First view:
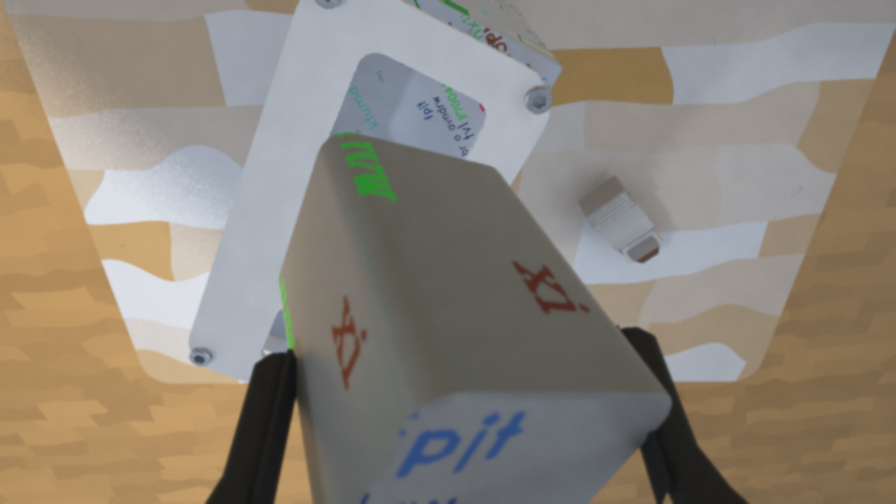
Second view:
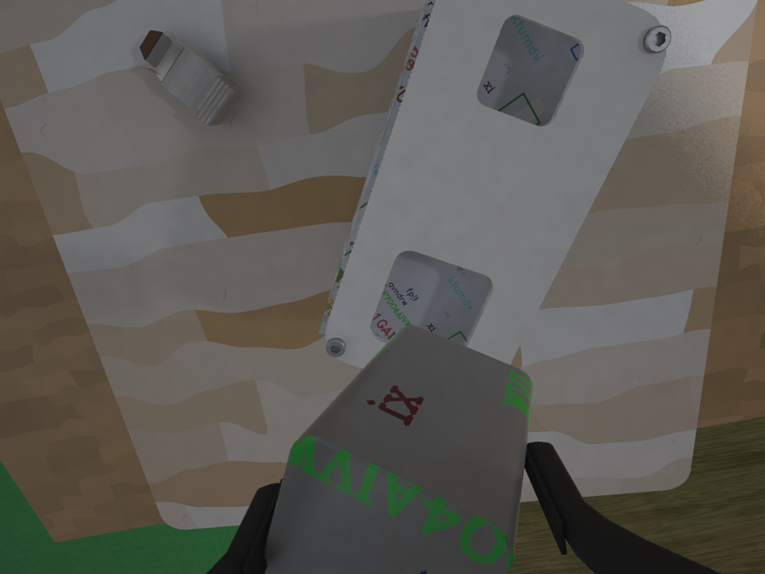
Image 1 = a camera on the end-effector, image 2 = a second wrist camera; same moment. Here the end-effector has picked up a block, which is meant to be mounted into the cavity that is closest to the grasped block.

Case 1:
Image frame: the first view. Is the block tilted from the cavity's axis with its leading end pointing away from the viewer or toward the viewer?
Toward
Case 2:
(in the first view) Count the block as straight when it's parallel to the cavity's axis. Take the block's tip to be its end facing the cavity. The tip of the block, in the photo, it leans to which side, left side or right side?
left
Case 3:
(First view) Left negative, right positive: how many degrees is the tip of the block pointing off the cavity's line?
-19°
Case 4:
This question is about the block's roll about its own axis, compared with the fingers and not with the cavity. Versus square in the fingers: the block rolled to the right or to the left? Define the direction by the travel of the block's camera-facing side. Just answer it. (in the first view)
Right
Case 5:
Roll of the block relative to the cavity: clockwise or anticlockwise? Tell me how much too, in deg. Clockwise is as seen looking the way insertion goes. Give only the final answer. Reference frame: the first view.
Anticlockwise, 4°
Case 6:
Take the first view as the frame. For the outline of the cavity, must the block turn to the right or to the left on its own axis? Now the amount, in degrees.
Right, 4°
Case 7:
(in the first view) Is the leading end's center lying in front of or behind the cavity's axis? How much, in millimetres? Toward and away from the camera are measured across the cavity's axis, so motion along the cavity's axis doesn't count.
In front, 2.2 mm
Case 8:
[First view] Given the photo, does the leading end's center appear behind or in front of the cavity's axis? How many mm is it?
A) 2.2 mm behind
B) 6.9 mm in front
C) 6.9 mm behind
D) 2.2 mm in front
D
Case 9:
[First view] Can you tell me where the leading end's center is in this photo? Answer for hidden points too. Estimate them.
(391, 231)
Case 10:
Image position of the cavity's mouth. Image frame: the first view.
(402, 139)
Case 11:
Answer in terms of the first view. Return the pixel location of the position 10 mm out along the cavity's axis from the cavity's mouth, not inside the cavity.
(400, 153)
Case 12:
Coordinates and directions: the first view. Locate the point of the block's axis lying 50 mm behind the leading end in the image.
(500, 491)
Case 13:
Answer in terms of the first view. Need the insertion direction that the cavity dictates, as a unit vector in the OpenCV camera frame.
[-0.01, -0.52, 0.85]
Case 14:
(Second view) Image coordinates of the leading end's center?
(444, 406)
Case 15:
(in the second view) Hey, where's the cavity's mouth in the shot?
(430, 308)
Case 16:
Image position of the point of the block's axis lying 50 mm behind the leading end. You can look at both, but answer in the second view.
(370, 566)
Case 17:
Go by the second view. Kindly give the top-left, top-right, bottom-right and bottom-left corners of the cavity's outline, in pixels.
(399, 246), (498, 279), (458, 365), (365, 336)
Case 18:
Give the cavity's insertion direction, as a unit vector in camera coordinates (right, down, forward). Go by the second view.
[0.01, -0.37, 0.93]
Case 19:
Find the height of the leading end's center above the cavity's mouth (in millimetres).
52.4 mm
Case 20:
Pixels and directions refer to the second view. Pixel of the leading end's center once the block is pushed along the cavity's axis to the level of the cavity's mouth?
(427, 314)
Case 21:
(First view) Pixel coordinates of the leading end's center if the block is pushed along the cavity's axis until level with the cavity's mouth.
(406, 131)
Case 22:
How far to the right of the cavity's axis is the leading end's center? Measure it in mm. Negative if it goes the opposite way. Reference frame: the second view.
-1.3
